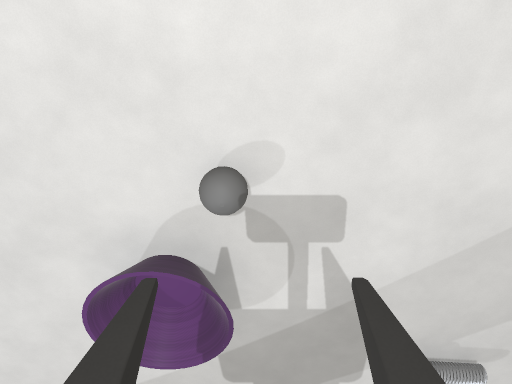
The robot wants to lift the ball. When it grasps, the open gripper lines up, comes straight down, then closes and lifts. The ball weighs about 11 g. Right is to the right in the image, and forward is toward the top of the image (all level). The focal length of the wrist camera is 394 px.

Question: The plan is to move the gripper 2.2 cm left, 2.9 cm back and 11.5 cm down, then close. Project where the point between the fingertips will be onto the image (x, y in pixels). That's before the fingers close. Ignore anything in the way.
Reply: (220, 179)

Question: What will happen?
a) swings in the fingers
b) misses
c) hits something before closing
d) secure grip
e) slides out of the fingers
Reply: e
